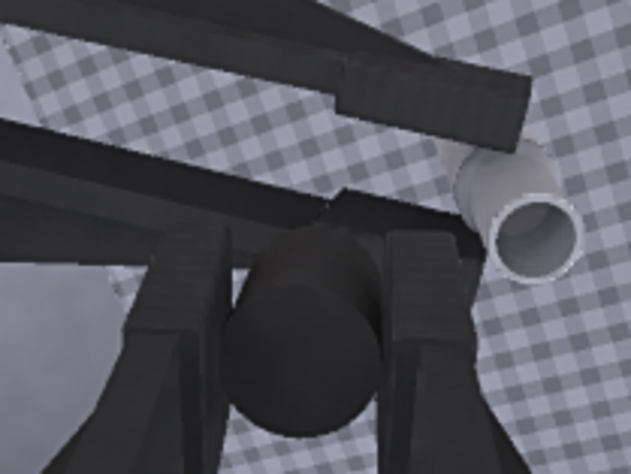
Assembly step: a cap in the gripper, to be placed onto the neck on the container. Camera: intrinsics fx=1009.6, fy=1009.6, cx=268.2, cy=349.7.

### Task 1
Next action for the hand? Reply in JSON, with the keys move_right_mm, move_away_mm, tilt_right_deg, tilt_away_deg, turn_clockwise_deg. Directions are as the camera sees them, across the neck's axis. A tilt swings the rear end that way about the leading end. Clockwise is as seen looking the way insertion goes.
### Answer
{"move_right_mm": 29.1, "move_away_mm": 0.3, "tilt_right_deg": 2, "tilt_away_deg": 3, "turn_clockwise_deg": 0}
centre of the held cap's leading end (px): [313, 292]
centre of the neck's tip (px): [535, 240]
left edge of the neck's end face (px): [487, 250]
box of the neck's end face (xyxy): [487, 193, 585, 285]
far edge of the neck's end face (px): [542, 284]
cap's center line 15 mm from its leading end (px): [305, 332]
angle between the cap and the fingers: 8°
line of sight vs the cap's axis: 19°
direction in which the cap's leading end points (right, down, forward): [0.11, -0.36, 0.92]
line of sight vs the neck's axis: 20°
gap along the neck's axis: 2 mm
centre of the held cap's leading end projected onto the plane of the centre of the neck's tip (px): [314, 286]
